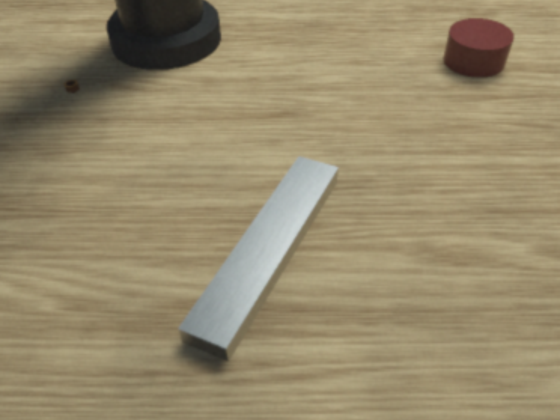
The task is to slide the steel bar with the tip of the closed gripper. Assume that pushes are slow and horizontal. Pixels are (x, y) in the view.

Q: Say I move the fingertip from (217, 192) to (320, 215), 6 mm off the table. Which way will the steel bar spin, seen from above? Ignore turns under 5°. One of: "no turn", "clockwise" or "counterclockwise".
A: clockwise
